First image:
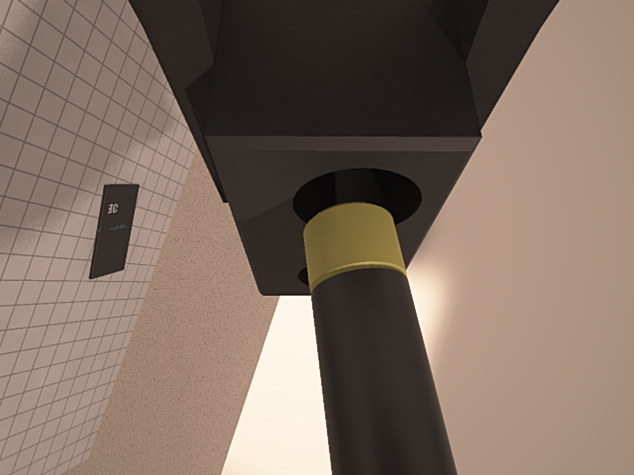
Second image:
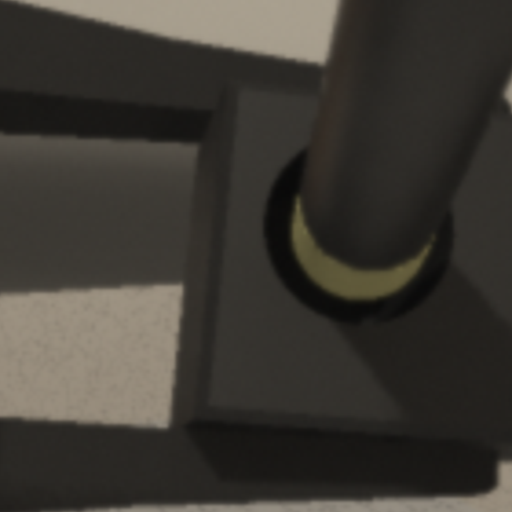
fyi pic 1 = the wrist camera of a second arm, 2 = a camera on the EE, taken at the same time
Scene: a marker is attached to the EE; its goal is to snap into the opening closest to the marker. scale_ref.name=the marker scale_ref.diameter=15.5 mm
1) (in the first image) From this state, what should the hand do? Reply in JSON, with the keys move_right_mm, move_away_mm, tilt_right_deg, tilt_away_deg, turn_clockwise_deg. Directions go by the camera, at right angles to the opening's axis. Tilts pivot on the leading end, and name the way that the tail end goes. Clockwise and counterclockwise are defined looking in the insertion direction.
{"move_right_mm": 1.7, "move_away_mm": 1.0, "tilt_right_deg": -7, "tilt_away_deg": 5, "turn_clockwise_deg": 0}
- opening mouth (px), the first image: (356, 205)
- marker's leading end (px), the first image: (347, 225)
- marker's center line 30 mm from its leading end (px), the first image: (381, 409)
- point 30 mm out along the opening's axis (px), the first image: (365, 380)
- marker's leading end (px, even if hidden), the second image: (359, 235)
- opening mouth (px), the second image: (360, 227)
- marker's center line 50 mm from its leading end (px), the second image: (418, 64)
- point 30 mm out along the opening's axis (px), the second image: (417, 173)
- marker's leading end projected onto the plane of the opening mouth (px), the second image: (352, 241)
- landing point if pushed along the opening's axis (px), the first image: (346, 202)
